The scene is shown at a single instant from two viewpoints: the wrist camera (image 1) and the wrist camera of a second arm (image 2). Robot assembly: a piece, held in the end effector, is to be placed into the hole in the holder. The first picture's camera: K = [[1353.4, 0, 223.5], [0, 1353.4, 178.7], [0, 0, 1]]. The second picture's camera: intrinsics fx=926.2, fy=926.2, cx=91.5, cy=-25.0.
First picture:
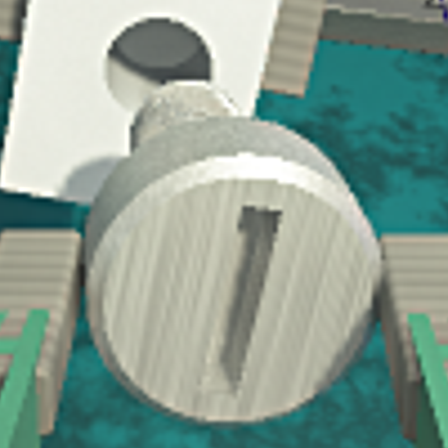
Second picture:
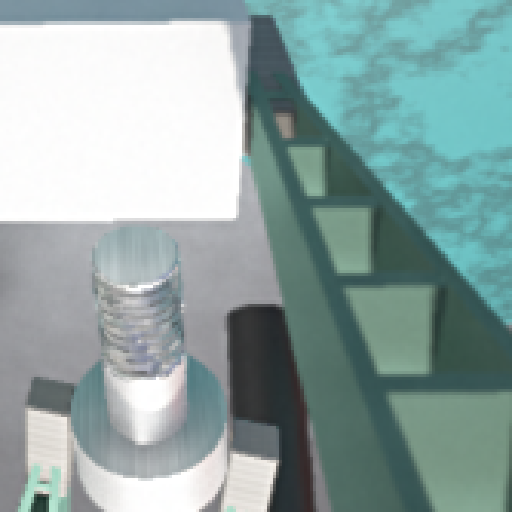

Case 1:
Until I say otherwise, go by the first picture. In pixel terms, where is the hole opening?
[158, 70]
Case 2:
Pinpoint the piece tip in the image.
[186, 132]
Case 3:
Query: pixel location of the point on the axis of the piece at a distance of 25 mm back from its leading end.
[207, 200]
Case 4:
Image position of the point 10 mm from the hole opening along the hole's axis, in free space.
[158, 91]
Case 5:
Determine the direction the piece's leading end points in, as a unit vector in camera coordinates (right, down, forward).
[-0.12, -0.35, 0.93]
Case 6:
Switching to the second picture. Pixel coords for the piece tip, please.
[134, 253]
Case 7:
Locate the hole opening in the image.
[114, 112]
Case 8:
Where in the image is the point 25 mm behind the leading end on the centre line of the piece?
[143, 355]
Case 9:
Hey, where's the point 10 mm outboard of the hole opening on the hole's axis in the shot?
[114, 160]
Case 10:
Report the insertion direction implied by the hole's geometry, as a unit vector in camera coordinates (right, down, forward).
[-0.01, -0.88, -0.48]
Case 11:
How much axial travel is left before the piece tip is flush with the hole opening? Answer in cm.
2.95 cm
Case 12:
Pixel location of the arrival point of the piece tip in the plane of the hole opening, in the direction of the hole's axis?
[136, 117]
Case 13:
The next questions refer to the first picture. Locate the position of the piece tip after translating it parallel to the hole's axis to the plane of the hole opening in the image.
[183, 66]
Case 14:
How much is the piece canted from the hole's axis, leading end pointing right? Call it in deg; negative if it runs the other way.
-5
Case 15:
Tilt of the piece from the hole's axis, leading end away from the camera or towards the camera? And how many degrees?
2° away
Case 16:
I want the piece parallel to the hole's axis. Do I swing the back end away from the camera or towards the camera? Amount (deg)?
2° away
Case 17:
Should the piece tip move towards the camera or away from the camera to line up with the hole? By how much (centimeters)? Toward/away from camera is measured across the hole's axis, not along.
0.06 cm away
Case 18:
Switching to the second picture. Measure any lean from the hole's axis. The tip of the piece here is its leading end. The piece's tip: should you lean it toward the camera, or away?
toward
